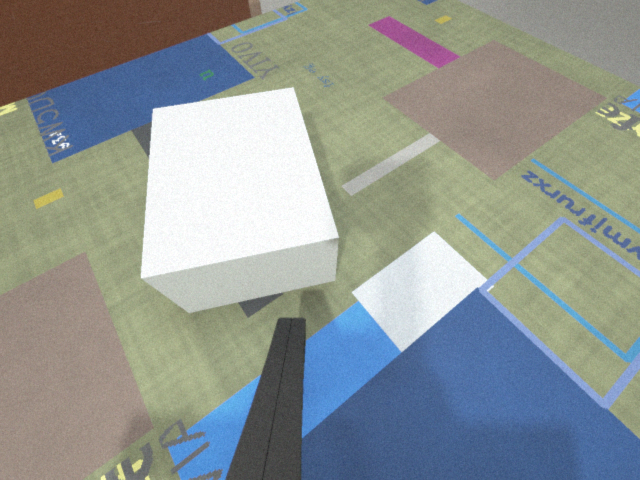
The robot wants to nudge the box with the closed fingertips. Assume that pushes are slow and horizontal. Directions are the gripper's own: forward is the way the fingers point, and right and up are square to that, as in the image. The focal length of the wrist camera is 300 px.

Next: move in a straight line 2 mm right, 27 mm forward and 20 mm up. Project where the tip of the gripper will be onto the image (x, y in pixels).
(305, 231)

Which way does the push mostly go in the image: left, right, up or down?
up

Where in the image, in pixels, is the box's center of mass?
(243, 194)

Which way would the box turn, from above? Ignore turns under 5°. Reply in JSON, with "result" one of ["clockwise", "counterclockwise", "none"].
{"result": "counterclockwise"}
